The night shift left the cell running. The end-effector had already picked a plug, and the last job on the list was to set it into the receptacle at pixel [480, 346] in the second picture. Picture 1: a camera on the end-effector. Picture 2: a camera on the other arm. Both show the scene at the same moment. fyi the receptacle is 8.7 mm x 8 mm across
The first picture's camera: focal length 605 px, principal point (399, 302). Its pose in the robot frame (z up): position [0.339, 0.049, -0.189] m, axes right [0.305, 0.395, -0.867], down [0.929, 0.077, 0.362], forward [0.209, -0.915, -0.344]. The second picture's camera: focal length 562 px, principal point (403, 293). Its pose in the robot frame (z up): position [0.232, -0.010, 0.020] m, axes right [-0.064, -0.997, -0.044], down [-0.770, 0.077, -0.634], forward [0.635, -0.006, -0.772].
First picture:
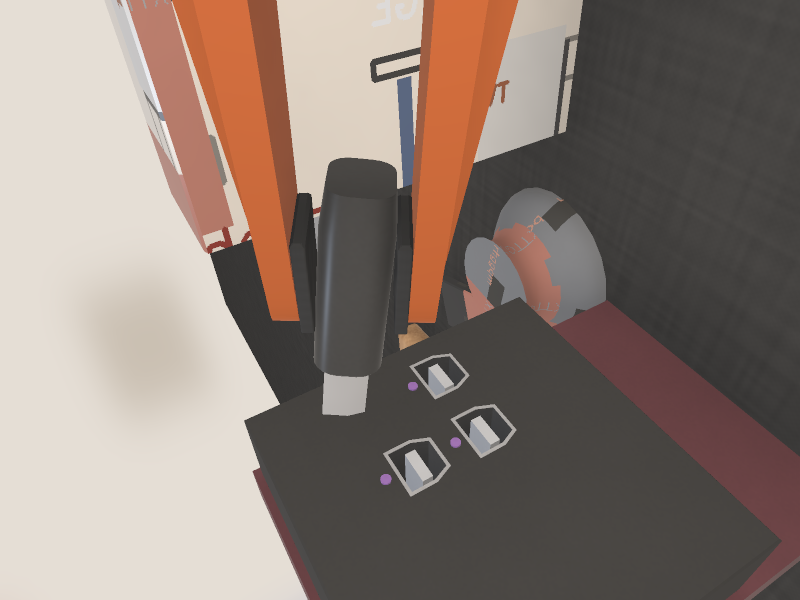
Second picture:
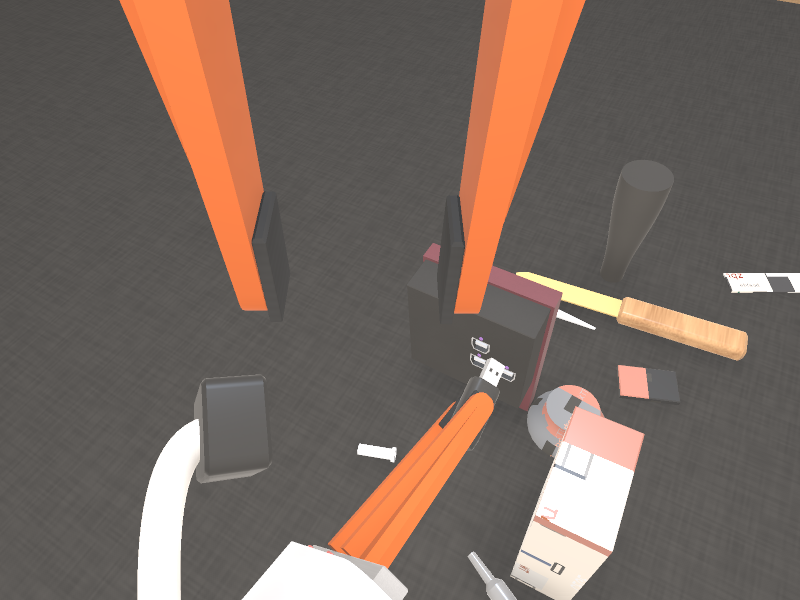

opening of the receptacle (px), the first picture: (418, 462)
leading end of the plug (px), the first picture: (344, 399)
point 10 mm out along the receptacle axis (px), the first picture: (418, 430)
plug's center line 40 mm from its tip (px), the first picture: (360, 196)
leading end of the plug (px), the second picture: (495, 362)
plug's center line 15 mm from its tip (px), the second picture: (482, 390)
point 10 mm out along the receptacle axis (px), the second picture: (471, 360)
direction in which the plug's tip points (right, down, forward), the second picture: [0.45, -0.80, 0.39]
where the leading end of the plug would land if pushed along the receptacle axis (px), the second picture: (504, 347)
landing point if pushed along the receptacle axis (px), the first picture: (349, 433)
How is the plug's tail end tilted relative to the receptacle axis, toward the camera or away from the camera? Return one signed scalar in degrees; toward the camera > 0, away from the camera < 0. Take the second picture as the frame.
-9.9
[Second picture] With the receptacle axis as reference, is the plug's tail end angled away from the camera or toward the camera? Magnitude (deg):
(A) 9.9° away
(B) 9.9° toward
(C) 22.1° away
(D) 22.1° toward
A
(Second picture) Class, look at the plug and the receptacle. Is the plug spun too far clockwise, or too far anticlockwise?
clockwise
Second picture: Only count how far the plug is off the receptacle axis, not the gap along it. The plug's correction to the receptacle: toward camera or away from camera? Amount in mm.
Away from camera, 10 mm.
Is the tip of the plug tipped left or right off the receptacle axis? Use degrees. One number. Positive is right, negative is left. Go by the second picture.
-4.9
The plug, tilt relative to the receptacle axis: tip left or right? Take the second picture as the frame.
left
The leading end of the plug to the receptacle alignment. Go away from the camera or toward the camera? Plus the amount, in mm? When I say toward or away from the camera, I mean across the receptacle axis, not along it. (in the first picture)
toward, 8 mm
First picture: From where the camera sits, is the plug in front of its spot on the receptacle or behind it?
behind
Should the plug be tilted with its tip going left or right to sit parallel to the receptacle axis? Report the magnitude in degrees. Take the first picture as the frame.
right, 8.5°
